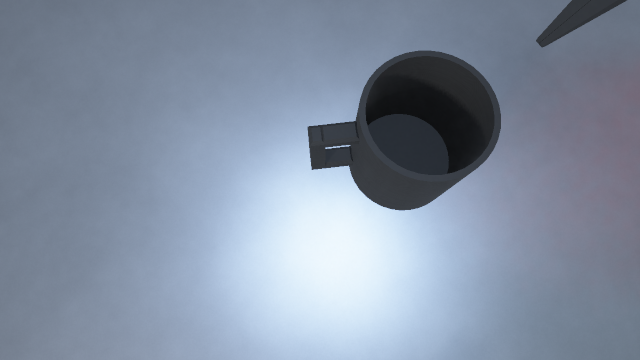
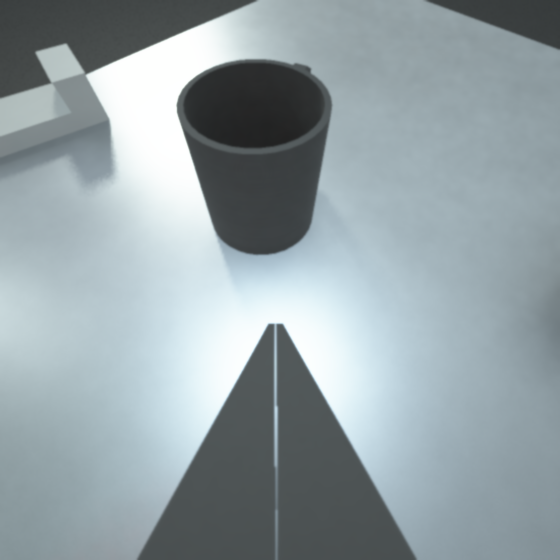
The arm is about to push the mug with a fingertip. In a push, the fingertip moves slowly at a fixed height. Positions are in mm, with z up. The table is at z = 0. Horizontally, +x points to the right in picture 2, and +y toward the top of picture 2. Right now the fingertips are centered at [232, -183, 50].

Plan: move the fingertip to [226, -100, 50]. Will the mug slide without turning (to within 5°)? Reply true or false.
true

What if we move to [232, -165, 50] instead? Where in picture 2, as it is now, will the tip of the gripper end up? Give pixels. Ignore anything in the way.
[275, 289]

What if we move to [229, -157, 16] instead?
[270, 300]

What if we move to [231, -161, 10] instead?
[273, 311]

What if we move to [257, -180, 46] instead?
[332, 325]
